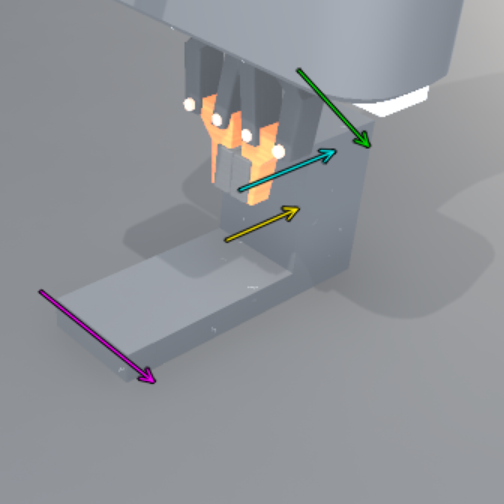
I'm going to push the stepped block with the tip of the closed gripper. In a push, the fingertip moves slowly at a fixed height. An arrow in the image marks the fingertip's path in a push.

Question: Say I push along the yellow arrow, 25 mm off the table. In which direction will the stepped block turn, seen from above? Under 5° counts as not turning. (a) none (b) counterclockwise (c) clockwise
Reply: a
